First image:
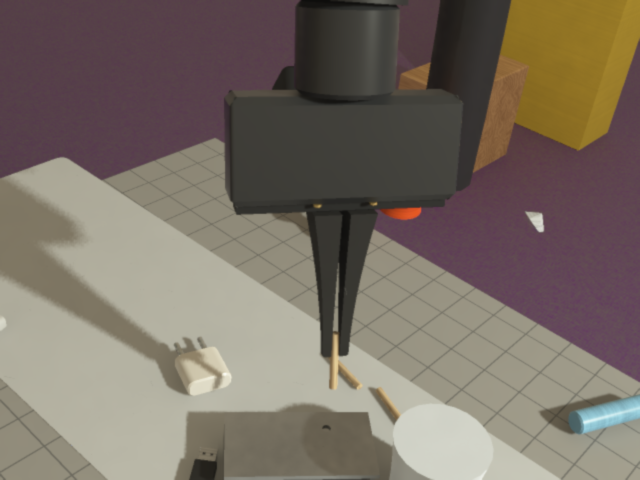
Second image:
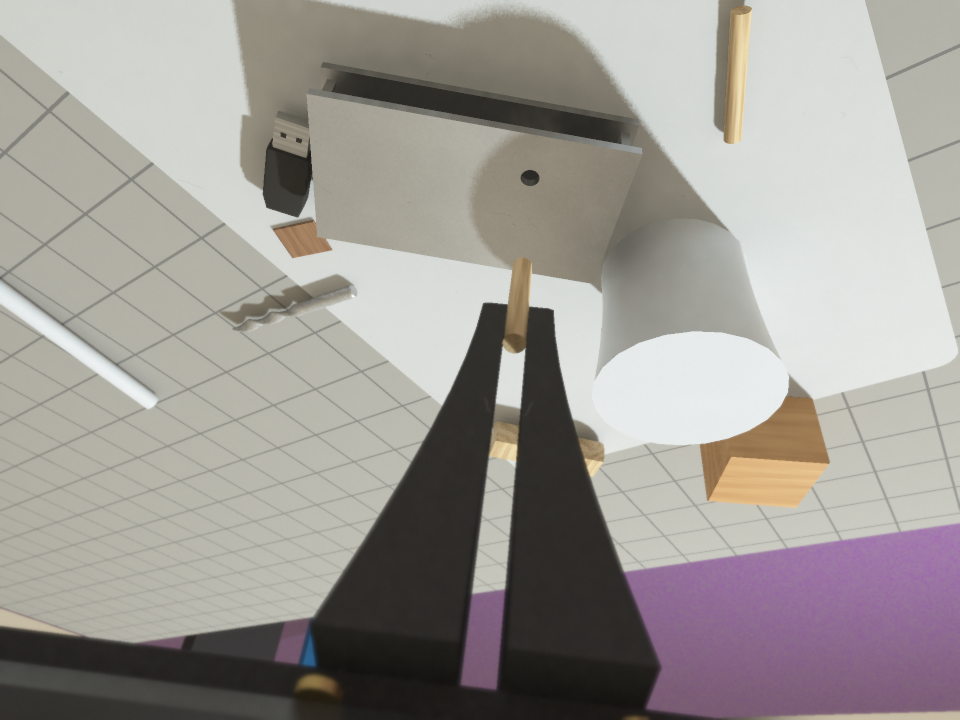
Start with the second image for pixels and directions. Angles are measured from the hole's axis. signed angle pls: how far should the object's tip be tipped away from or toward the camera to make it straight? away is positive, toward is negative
-16°
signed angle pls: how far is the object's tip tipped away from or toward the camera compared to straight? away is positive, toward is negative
+16°
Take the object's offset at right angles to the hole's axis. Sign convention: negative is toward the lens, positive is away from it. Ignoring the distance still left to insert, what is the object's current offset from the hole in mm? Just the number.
1
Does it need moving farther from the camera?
No.
